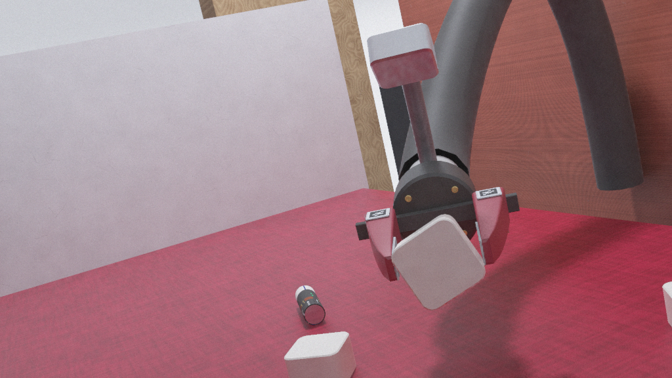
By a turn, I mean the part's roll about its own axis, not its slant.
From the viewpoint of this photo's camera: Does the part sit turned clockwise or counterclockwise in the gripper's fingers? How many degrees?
counterclockwise, 24°

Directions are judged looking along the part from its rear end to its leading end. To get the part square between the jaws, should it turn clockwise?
no
